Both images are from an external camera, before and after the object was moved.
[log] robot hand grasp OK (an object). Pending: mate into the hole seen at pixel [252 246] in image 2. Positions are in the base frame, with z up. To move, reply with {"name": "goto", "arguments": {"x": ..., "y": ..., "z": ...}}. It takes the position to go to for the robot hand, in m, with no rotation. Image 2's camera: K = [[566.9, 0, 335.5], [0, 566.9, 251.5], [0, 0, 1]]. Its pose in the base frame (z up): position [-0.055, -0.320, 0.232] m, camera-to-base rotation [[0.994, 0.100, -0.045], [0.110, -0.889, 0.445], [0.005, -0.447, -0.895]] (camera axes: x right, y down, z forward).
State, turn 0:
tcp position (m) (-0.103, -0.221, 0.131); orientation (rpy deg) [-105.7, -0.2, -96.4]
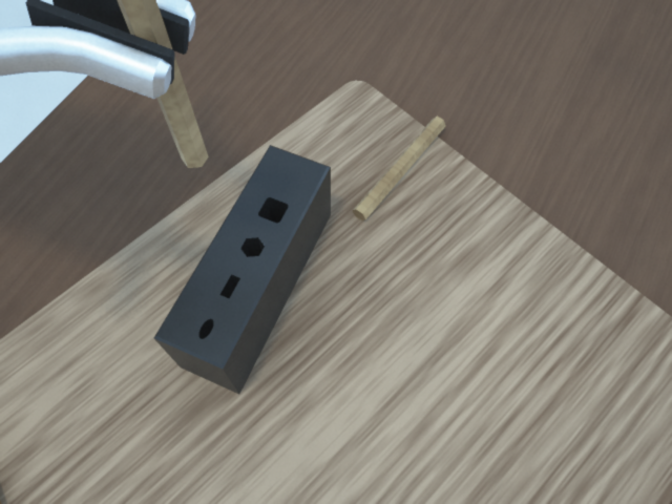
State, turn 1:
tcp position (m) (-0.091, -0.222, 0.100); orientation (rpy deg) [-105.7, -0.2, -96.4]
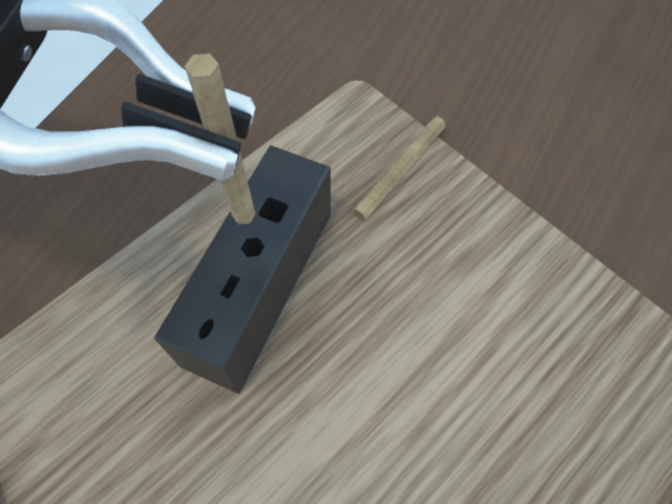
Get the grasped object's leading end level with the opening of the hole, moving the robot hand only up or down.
{"name": "goto", "arguments": {"x": -0.091, "y": -0.222, "z": 0.074}}
